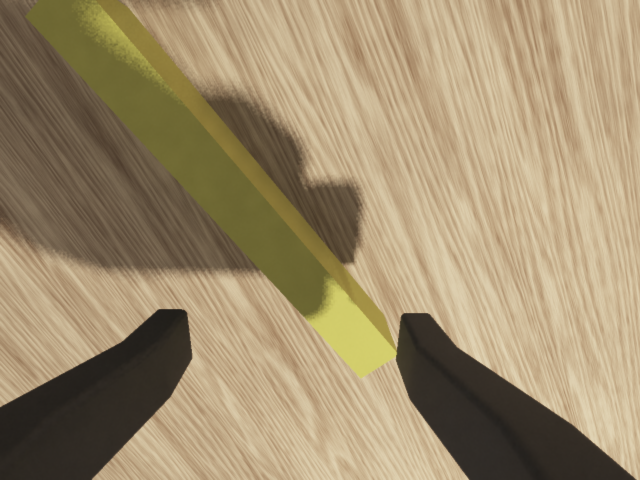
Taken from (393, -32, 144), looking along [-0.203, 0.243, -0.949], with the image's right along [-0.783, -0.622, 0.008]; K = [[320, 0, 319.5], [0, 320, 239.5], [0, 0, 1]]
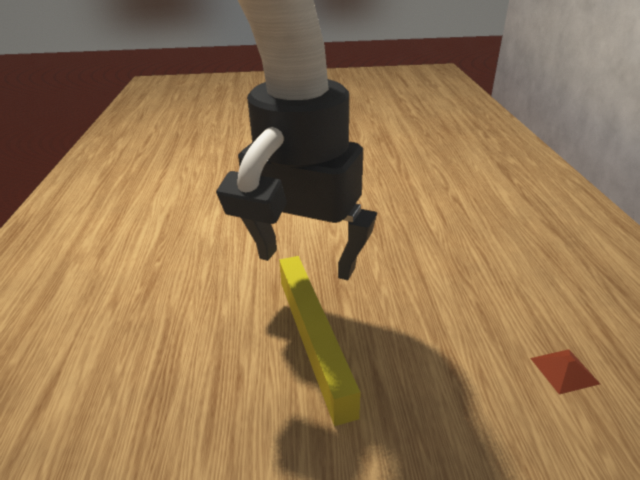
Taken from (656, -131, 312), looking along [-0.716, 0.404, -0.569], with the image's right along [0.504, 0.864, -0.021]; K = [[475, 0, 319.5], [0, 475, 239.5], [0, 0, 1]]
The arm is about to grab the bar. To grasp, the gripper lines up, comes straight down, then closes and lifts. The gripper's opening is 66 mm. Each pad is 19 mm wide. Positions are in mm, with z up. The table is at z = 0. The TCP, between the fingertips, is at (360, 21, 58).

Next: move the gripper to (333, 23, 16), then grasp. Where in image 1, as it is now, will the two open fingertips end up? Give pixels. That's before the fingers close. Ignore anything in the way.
(274, 314) and (417, 317)

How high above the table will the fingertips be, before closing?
16 mm

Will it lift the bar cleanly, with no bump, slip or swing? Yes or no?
Yes

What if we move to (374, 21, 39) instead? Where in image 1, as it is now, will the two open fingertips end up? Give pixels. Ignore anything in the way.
(177, 285) and (358, 288)

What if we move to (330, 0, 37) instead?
(308, 307) and (480, 310)

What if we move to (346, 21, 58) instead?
(229, 359) and (430, 362)
